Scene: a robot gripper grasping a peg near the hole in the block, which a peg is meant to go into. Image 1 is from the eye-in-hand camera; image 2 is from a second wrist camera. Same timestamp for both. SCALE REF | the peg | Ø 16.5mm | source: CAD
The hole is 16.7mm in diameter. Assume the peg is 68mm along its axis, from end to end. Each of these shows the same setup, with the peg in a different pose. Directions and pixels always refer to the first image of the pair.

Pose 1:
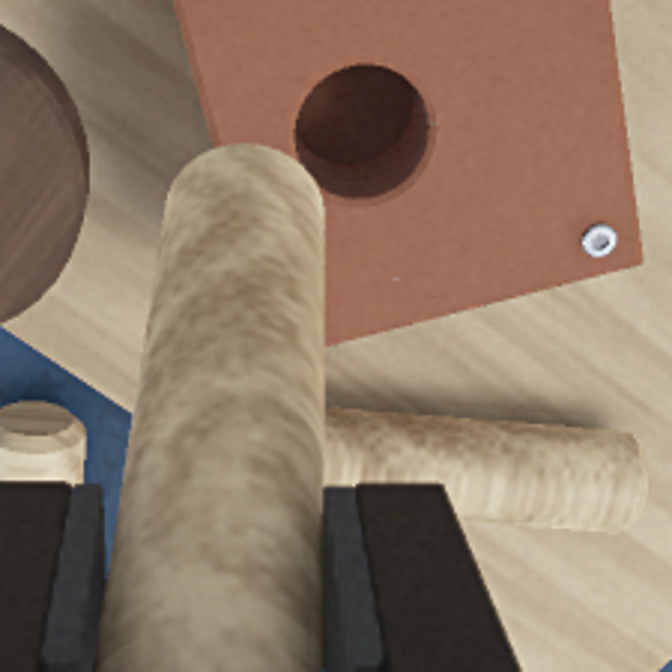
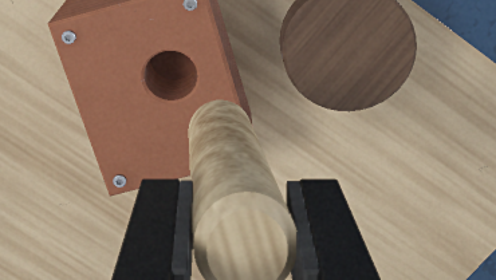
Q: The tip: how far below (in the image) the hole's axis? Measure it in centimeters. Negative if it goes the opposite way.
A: -0.07

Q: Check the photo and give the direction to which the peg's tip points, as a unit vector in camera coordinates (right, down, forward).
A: [0.08, -0.70, 0.71]

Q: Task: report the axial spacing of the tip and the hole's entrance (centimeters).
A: 3.12 cm

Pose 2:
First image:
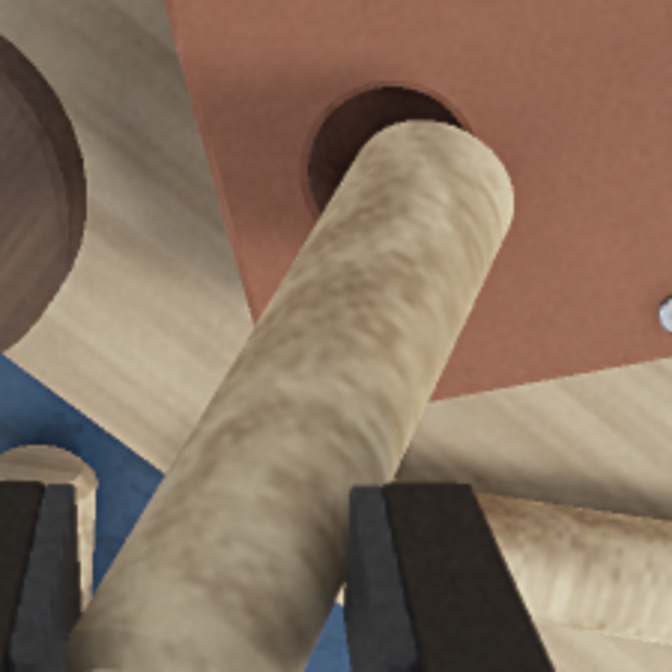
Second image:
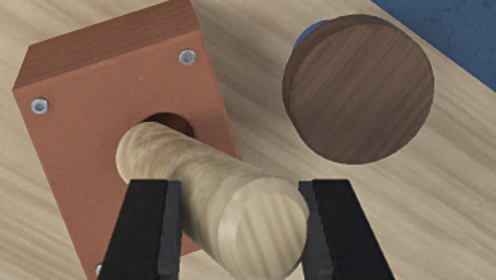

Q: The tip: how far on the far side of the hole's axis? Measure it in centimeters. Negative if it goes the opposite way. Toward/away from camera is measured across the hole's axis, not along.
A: -0.04

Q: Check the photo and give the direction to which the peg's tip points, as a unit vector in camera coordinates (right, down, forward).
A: [0.41, -0.71, 0.58]

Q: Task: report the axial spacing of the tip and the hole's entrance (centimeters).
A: 0.41 cm

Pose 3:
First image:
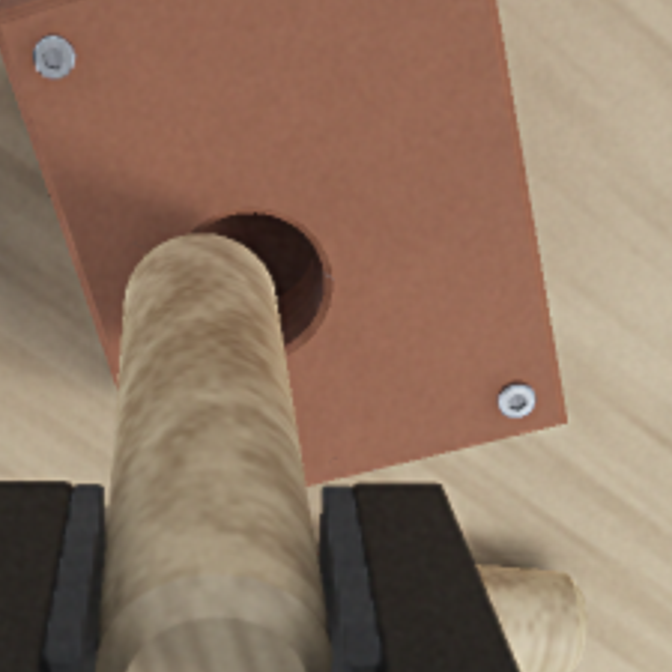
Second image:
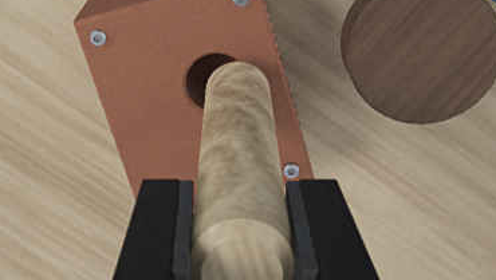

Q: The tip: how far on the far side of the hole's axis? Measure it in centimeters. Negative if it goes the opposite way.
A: 0.00

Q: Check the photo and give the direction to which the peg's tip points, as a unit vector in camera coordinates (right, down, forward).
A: [0.00, -0.53, 0.85]

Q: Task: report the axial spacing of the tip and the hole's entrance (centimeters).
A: 0.30 cm

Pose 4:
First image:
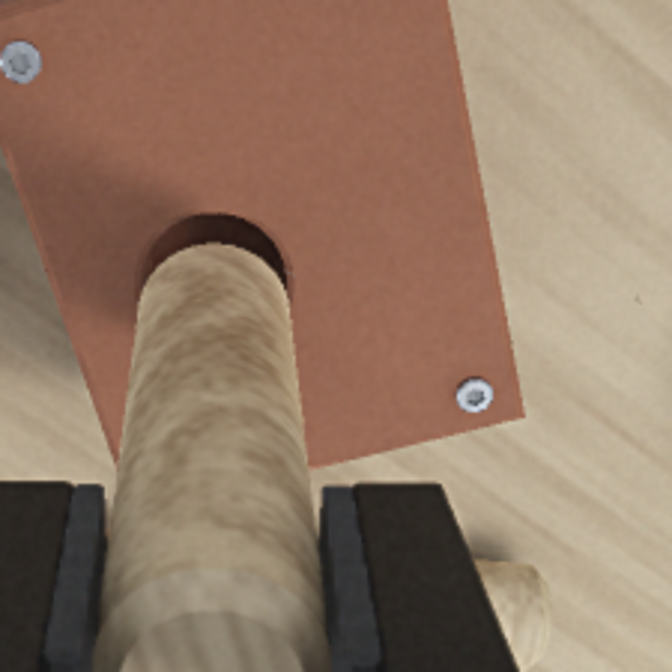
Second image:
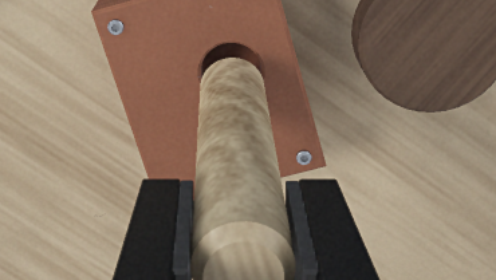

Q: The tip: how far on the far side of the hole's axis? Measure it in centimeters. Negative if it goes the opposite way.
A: 0.00

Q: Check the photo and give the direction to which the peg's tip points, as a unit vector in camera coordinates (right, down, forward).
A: [0.03, -0.51, 0.86]

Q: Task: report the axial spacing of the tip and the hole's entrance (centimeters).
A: 0.73 cm

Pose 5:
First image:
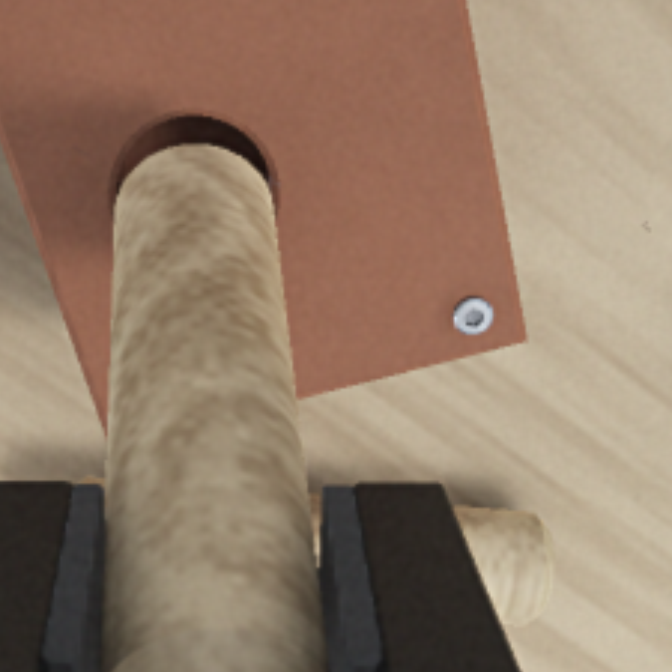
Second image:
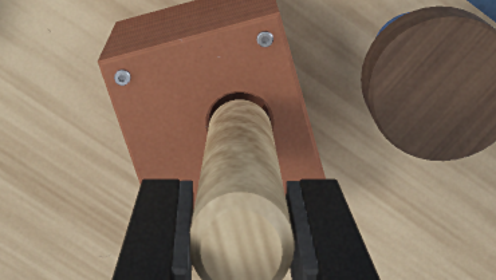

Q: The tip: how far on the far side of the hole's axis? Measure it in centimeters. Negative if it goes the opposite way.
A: 0.00

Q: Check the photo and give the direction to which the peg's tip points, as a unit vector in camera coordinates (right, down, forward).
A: [-0.01, -0.70, 0.72]

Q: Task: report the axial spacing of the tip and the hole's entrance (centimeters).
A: 0.35 cm
